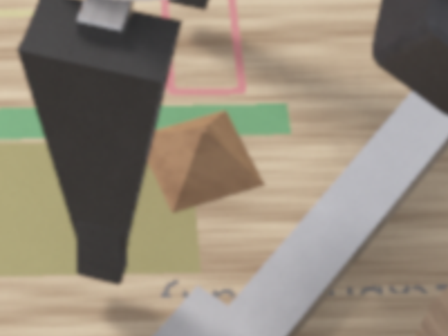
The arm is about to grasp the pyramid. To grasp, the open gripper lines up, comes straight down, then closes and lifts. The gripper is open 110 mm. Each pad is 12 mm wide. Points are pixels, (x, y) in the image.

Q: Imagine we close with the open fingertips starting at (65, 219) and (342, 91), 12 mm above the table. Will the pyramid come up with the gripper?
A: No.
